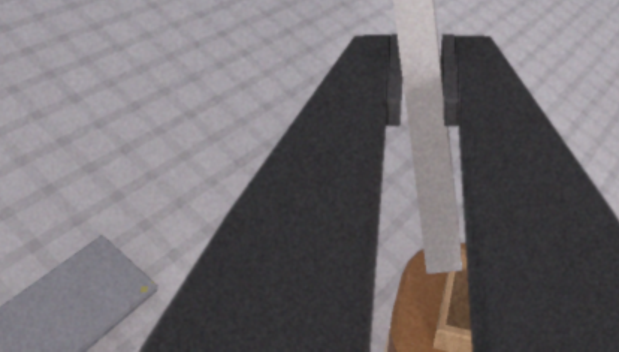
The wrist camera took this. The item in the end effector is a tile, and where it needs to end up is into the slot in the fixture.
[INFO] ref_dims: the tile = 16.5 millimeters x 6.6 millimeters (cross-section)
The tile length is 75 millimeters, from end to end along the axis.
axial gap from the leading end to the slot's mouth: 10.5 mm
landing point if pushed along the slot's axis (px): (438, 282)
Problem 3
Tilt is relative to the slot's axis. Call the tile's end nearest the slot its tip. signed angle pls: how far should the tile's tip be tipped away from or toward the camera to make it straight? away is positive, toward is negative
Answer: +16°
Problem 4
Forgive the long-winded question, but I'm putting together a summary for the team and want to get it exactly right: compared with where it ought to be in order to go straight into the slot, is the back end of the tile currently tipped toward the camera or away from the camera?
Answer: Away
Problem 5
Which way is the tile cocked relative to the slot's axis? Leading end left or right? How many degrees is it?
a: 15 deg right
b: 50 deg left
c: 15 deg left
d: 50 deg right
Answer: a
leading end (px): (443, 247)
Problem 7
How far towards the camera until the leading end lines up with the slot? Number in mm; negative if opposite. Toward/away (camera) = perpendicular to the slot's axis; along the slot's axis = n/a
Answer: 0.3
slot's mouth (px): (470, 291)
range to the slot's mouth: 15.9 cm
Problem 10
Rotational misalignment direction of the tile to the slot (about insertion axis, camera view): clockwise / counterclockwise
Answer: counterclockwise
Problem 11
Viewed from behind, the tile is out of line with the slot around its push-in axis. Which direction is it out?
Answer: Counterclockwise
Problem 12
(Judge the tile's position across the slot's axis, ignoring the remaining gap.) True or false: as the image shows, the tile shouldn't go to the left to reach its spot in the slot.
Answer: True
